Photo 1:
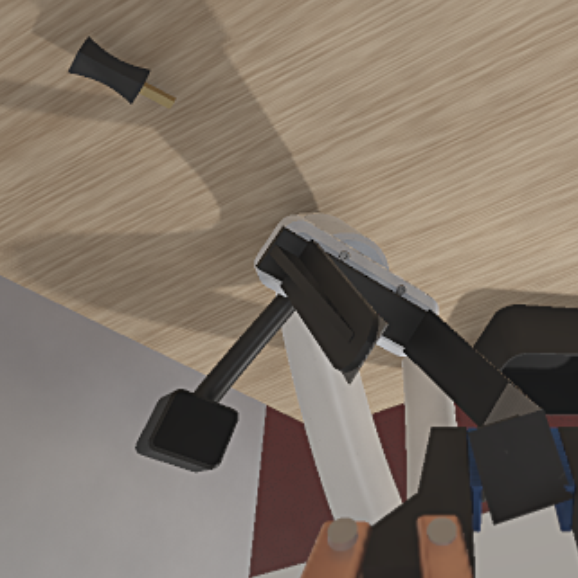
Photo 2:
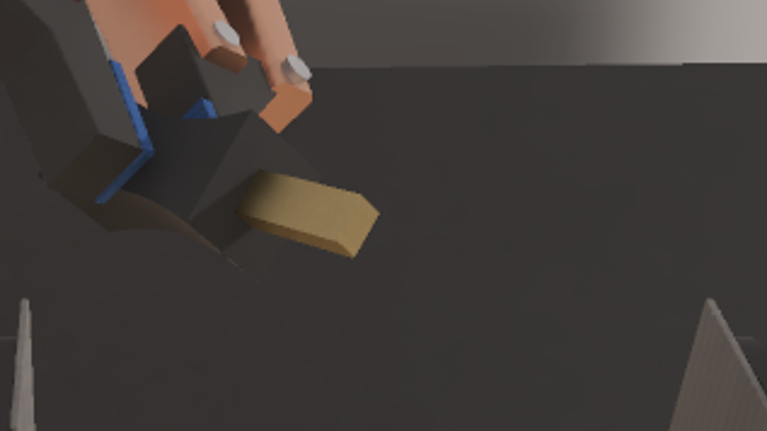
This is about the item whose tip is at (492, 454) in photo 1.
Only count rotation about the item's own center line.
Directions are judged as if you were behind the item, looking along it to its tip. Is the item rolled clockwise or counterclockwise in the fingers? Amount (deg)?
Counterclockwise, 16°
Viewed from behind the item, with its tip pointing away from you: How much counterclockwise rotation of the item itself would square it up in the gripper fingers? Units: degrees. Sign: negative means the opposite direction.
-16
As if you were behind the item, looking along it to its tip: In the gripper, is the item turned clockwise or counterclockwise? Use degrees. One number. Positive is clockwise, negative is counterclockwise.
-16
